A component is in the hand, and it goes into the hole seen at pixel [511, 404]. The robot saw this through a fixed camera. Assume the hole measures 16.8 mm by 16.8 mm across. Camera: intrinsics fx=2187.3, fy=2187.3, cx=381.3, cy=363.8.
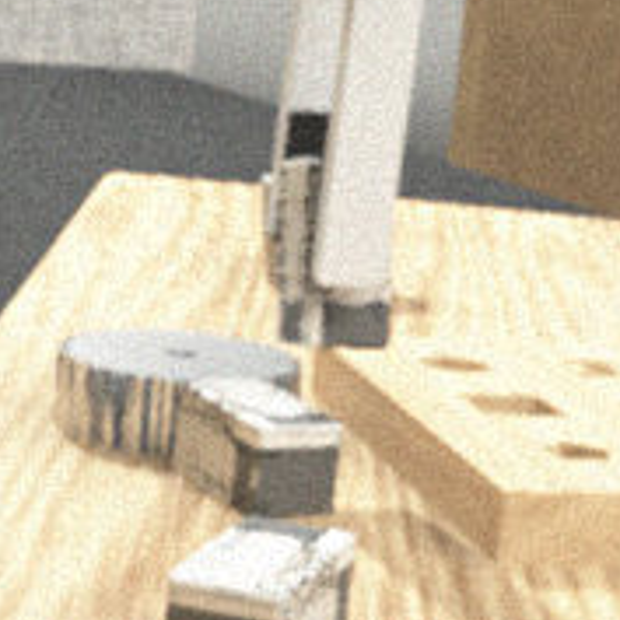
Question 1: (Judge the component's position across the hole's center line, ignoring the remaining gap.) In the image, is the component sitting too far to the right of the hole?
No
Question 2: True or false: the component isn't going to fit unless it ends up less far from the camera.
False
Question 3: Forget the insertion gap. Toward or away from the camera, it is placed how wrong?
Too much toward the camera
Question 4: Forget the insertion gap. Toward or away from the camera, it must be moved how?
Away from the camera
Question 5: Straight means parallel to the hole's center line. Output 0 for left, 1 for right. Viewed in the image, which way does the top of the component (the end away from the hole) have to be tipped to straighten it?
1
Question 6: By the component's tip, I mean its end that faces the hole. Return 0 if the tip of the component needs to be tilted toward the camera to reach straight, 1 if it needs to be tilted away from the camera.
1
